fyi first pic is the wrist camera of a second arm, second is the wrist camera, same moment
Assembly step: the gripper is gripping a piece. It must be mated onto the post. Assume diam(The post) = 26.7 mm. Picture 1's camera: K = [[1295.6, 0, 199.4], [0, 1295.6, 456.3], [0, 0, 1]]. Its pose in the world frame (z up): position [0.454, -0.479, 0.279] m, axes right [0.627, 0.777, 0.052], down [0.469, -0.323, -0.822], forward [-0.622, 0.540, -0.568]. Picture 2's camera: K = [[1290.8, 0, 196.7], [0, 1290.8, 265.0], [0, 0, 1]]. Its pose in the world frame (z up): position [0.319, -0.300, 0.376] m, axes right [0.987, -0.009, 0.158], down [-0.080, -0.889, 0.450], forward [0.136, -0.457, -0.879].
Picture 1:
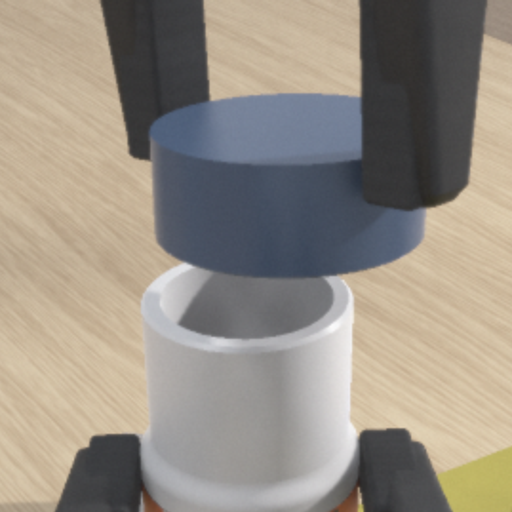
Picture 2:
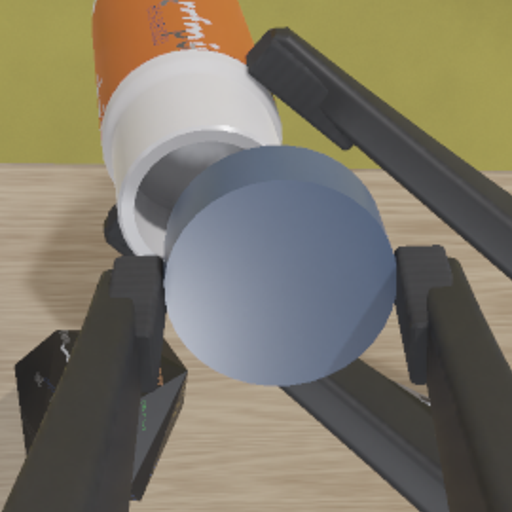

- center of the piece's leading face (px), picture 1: (289, 231)
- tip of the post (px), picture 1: (246, 296)
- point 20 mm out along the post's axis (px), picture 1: (243, 143)
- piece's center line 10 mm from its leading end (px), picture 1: (289, 146)
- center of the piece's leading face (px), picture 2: (274, 246)
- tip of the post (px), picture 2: (207, 208)
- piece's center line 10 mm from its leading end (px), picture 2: (279, 279)
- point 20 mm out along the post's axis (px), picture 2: (222, 278)
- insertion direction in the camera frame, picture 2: [-0.10, -0.51, 0.85]
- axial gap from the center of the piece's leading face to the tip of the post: 11.7 mm
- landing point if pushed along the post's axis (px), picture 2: (262, 207)
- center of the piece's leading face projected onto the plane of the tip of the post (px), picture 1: (289, 320)
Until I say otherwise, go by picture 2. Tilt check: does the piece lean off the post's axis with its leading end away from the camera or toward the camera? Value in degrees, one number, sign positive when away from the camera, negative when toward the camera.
+5
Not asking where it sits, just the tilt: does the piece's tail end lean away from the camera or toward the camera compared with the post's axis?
toward
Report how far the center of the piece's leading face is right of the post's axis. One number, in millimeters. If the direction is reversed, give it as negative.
+8.0
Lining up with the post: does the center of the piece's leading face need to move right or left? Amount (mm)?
8.0 mm left
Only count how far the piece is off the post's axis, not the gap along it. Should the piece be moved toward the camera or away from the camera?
toward the camera
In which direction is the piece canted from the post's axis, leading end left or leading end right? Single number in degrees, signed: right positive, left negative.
+3
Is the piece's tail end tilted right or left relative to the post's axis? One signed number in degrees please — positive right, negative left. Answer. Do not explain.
-3
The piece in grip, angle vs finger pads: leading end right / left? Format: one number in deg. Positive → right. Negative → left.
-4
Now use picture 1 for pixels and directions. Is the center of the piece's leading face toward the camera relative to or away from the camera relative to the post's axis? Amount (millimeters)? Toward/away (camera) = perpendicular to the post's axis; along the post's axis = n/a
6.5 mm toward
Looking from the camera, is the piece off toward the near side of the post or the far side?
Near side
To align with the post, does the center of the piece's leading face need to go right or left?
left
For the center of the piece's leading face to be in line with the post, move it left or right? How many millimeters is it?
5.2 mm left
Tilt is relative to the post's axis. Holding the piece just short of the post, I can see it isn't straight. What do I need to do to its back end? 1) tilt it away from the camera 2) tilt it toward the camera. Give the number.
2
